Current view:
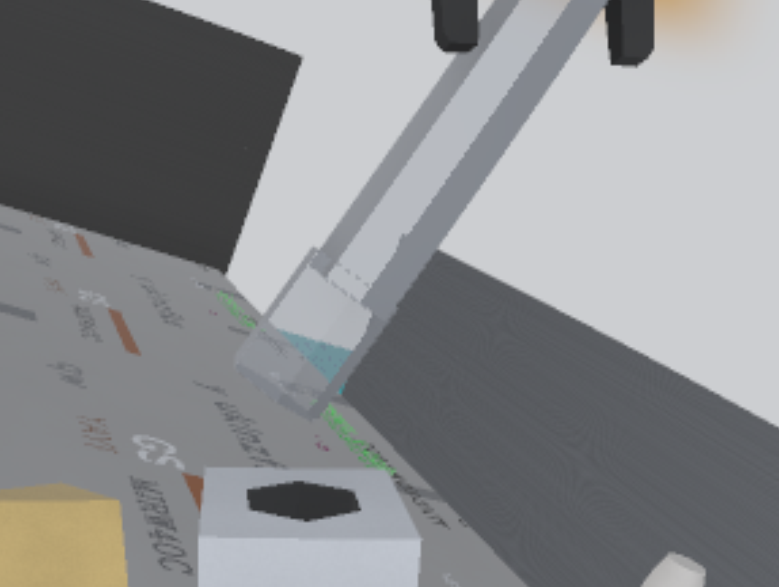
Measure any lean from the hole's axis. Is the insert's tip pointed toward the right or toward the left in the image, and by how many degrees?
Toward the left, 34°

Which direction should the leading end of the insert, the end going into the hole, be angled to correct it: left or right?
right

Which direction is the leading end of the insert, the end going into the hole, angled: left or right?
left

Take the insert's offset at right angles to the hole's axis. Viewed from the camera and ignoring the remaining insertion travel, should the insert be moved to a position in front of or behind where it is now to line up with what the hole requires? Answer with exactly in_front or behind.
in_front

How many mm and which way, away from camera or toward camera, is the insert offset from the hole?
13.8 mm away from the camera.

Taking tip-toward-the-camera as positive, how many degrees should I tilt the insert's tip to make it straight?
-4 degrees

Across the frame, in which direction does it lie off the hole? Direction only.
left

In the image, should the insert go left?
No

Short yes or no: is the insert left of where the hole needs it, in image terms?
Yes
